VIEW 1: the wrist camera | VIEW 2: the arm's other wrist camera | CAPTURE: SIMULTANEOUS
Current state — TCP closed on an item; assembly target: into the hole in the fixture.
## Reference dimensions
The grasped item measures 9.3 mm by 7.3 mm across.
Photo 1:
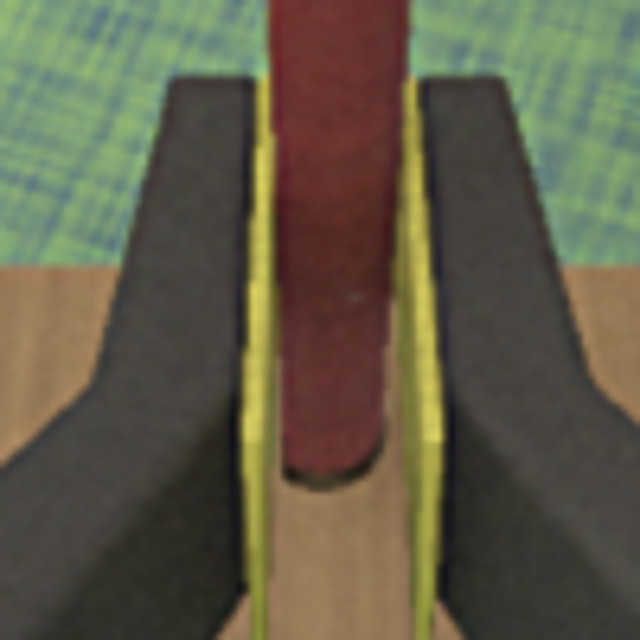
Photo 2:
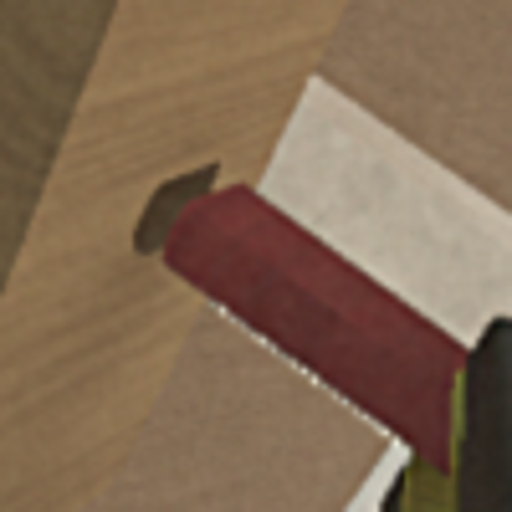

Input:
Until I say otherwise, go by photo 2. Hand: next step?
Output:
It's lined up and straight, so guide it straight in.
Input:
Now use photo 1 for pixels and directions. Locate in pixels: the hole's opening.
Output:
[321, 429]
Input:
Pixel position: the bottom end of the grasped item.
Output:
[320, 412]
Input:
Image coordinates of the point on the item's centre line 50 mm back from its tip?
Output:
[321, 28]
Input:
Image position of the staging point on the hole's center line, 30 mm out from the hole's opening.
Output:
[321, 239]
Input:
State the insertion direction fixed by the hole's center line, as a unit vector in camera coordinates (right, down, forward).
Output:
[0.00, 0.52, 0.85]
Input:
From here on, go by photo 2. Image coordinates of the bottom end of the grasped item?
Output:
[203, 219]
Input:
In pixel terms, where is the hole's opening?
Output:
[176, 202]
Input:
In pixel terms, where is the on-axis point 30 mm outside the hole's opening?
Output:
[491, 434]
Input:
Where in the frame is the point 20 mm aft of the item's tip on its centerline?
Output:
[410, 372]
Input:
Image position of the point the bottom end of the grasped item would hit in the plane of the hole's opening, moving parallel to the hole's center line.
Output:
[179, 201]
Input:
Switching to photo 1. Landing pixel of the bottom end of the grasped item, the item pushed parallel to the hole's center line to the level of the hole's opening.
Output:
[320, 425]
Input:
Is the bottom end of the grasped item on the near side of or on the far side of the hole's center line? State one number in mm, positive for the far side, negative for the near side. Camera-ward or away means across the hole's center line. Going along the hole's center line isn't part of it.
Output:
0
